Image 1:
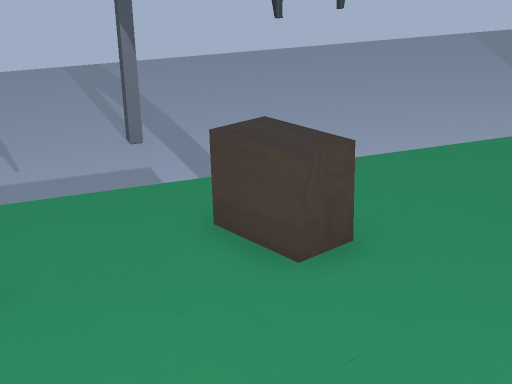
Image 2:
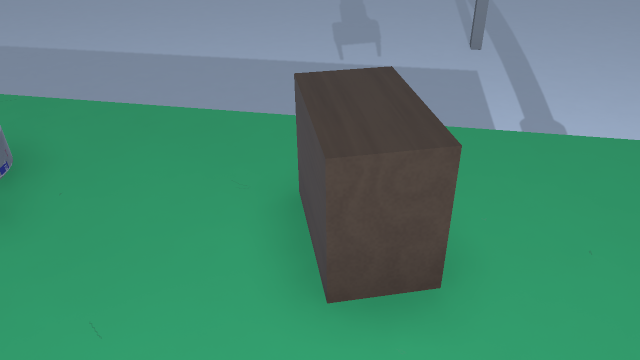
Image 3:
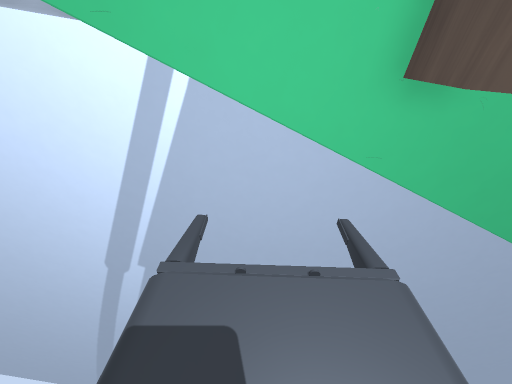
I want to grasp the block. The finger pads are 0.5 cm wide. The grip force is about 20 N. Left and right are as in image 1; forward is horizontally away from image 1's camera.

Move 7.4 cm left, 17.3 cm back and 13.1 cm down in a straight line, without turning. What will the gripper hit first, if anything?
The block
